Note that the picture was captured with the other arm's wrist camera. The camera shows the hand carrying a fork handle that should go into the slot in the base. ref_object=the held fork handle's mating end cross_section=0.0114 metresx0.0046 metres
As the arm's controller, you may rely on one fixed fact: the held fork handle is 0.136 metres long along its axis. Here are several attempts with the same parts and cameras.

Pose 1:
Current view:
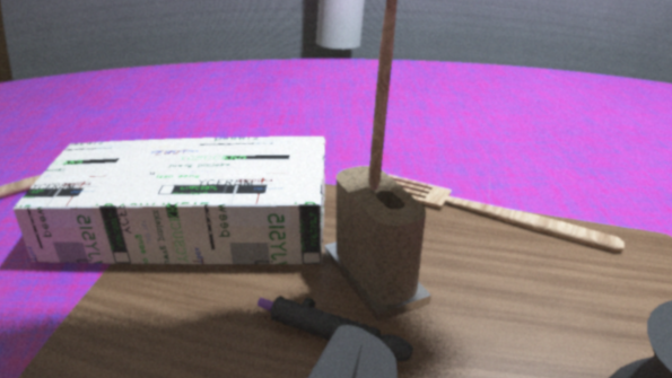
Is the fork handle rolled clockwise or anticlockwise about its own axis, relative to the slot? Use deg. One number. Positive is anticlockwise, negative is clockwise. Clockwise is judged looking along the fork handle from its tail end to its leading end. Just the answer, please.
-29

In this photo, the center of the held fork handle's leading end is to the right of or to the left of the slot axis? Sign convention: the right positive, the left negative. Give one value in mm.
-6.5

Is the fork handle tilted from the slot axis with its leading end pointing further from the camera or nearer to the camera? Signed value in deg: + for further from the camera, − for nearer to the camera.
-2

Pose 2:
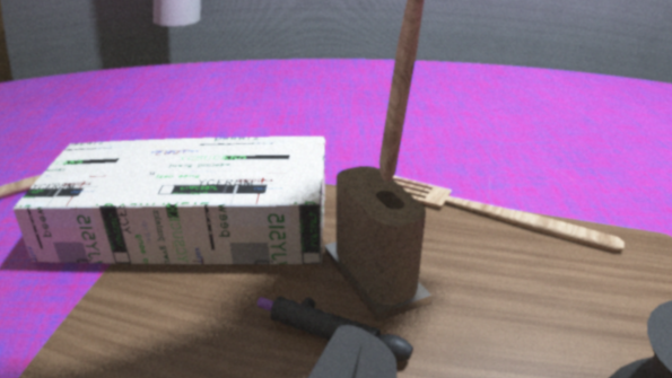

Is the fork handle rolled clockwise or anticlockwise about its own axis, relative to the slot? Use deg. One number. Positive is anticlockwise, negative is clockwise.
-14

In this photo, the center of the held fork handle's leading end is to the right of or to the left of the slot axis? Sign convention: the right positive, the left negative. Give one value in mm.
-2.2

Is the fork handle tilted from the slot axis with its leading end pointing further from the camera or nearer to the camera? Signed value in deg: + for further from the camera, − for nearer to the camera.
0

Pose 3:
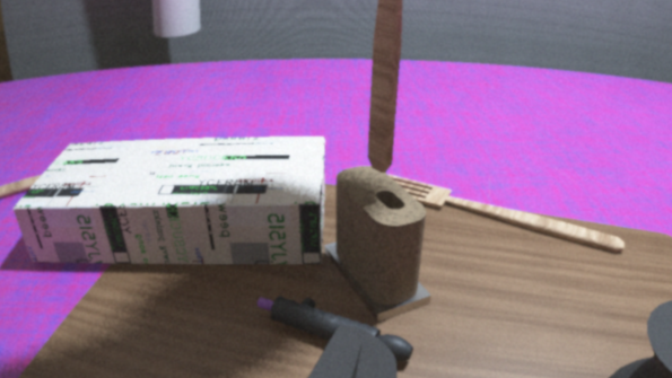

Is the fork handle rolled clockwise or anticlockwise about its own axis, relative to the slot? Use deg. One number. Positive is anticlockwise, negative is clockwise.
16

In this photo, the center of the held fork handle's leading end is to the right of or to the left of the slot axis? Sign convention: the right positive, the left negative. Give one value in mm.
-4.8

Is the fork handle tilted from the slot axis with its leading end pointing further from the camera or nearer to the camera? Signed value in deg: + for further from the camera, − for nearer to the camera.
0

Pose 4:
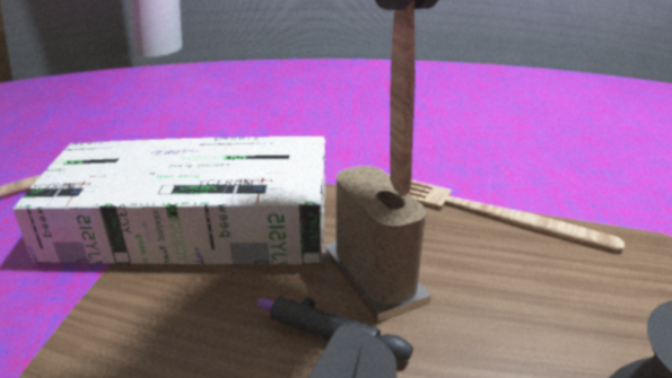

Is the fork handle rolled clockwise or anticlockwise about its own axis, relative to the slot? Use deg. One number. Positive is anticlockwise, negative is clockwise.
3

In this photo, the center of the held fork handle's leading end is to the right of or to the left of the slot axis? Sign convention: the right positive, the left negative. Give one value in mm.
3.7

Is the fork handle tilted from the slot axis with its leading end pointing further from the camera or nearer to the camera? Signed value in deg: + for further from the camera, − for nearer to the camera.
10

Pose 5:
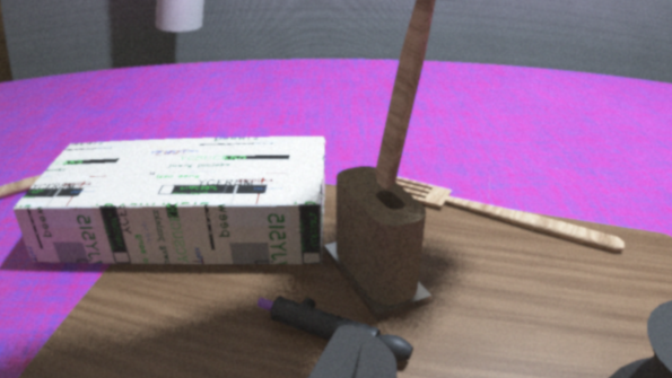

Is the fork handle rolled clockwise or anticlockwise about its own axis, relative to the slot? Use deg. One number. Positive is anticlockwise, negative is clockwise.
2

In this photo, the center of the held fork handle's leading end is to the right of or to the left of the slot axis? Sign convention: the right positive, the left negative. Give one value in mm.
-2.8

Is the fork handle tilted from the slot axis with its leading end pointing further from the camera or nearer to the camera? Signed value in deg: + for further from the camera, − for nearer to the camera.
-5

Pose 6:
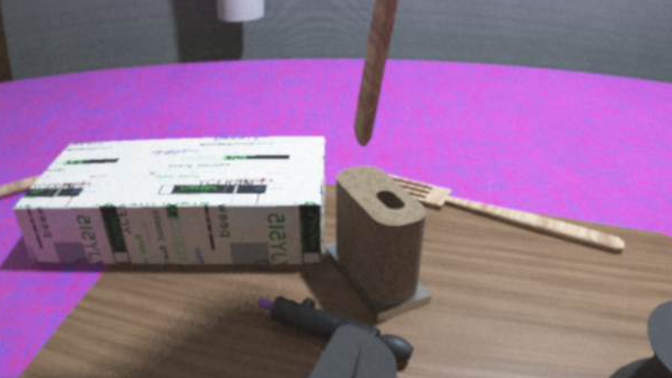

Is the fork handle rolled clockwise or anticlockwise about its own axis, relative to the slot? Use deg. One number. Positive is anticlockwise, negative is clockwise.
-10

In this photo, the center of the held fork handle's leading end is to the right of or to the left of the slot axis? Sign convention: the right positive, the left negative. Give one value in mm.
-11.8

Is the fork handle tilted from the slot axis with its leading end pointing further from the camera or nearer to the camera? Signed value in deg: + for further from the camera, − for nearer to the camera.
4

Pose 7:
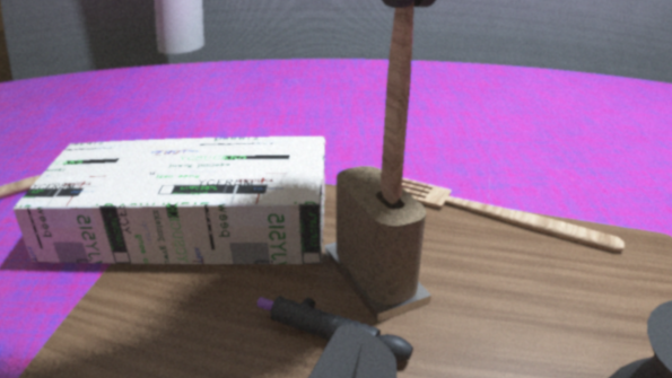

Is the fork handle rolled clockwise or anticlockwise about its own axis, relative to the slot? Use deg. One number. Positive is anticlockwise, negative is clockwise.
0

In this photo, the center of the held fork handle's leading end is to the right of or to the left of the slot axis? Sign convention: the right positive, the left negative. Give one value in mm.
0.0

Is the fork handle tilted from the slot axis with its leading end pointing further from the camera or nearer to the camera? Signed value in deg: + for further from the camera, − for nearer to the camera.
0

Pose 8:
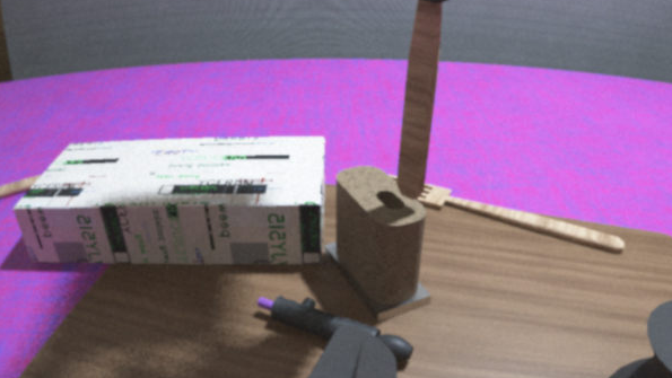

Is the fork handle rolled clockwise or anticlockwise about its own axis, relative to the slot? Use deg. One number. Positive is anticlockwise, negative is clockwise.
24

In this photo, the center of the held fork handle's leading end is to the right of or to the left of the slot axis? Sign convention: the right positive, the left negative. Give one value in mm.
7.0

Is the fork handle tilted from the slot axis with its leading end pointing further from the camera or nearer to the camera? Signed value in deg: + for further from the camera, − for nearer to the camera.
0
